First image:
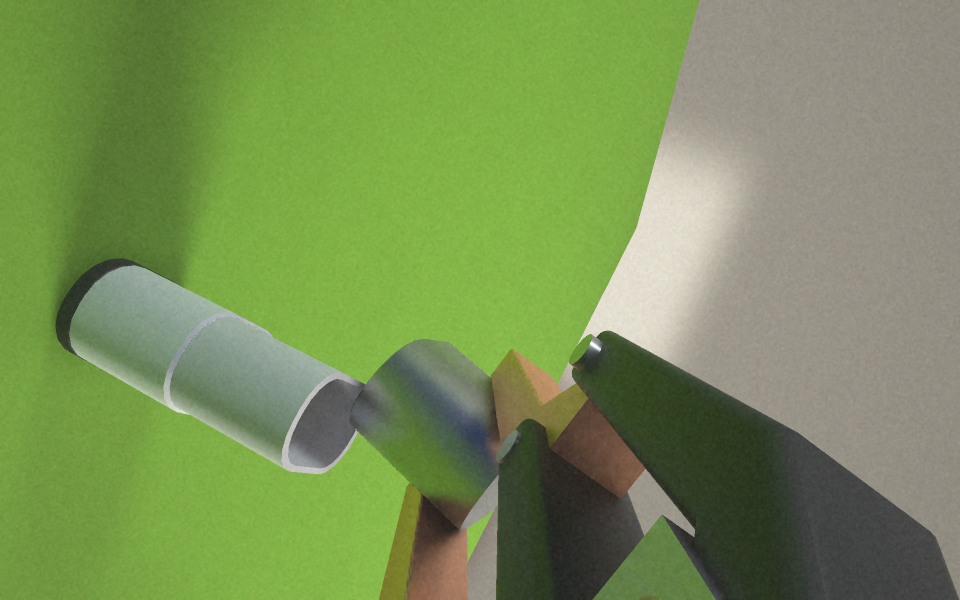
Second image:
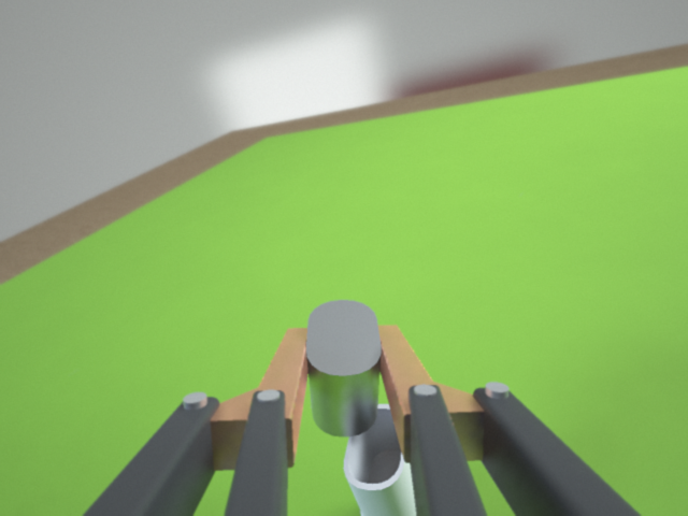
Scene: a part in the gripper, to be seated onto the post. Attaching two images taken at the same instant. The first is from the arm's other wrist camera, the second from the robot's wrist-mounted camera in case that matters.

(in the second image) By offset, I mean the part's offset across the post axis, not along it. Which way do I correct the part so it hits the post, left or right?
right

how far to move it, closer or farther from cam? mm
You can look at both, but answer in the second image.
closer, 20.2 mm

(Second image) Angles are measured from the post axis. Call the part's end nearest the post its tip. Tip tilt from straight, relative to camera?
7° away from the camera.

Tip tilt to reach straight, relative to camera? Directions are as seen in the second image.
7° toward the camera.

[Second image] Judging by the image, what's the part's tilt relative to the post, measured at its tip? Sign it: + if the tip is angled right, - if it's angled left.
-13°

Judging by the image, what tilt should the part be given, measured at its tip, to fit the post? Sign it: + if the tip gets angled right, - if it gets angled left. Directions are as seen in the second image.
13°

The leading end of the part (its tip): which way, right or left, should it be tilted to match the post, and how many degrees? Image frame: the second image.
Right, 13°

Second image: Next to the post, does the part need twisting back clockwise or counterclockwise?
clockwise
